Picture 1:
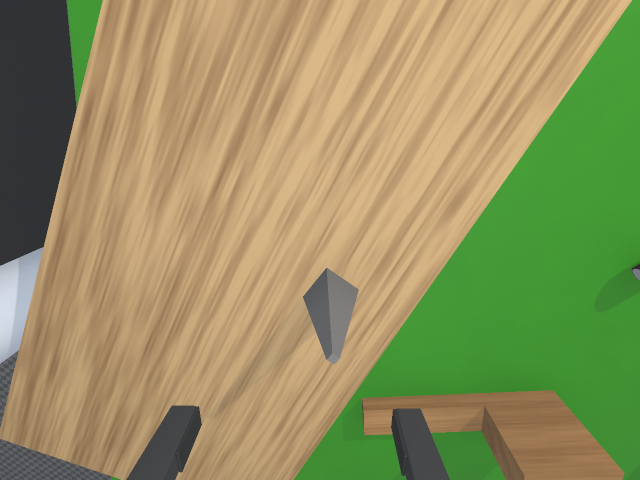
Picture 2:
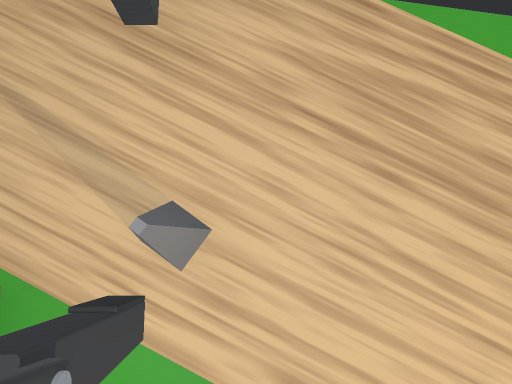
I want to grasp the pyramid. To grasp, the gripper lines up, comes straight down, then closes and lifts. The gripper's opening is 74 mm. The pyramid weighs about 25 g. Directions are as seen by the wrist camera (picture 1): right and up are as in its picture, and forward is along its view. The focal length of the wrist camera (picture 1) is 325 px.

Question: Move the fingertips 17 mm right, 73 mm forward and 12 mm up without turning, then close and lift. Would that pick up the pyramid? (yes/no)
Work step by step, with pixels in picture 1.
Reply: Open fingertips: [272, 331] and [392, 332]
Their height above the table: 50 mm
Way in: clear.
The fingers overlap it by 24 mm from their tips.
Width at the pads: 18 mm
Once gripped, the pads press on it about 15° from head-on.
Weight: about 25 g
Center of mass: [331, 308], 1 mm horizontally from the middle of where it's gripped
The pads can hold that.
Answer: yes
